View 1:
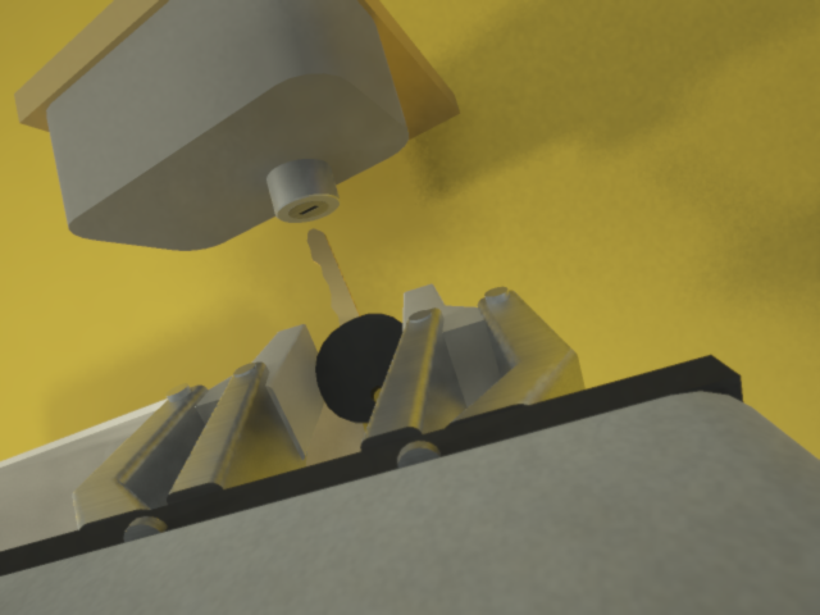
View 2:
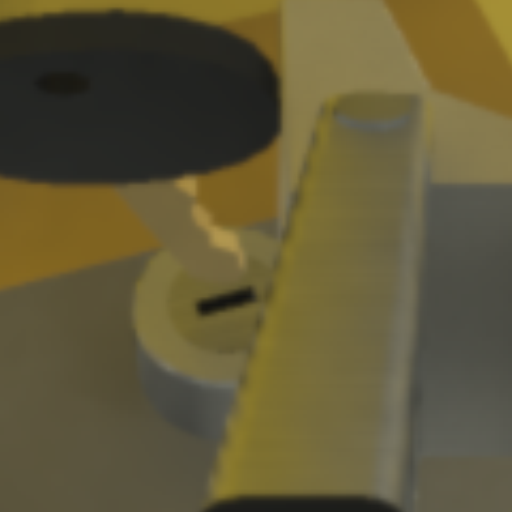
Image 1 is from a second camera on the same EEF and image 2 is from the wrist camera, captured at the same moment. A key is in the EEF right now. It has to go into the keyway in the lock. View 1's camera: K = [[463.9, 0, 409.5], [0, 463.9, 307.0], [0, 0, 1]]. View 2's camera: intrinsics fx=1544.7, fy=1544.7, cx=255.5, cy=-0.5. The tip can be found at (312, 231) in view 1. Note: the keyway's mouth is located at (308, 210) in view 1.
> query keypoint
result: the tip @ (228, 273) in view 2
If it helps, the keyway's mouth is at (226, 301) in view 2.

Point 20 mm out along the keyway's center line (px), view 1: (325, 273)
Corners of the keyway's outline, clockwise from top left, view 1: (298, 213), (315, 205), (319, 206), (302, 214)
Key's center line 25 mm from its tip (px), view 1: (340, 299)
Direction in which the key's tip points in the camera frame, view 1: [-0.40, -0.80, 0.45]
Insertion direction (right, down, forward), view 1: [-0.28, -0.95, 0.13]
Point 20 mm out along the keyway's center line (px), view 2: (223, 184)
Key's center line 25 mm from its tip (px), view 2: (167, 195)
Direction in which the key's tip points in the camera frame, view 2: [0.19, 0.42, 0.89]
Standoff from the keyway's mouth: 7 mm
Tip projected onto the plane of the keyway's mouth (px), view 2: (229, 312)
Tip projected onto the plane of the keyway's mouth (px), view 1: (306, 209)
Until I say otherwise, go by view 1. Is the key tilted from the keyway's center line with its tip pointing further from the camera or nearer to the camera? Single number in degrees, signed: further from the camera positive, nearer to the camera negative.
21
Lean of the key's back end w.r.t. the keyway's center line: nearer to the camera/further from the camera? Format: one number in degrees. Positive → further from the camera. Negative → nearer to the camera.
-21
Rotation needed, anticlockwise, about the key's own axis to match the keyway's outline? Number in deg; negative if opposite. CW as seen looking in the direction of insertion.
18
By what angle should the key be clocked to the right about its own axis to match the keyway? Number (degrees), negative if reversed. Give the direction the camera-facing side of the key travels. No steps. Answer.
-18
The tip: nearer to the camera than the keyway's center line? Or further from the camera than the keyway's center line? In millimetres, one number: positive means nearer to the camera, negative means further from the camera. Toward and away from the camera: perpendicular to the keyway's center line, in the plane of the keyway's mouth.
1
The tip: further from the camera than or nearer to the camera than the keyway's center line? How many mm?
Nearer, 1 mm
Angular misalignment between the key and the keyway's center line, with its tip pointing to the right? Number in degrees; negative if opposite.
-6
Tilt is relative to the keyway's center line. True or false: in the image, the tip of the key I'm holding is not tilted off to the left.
False
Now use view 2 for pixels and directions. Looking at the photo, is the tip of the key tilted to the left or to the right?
To the right.
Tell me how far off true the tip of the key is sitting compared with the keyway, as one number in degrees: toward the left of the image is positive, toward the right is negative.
-12°
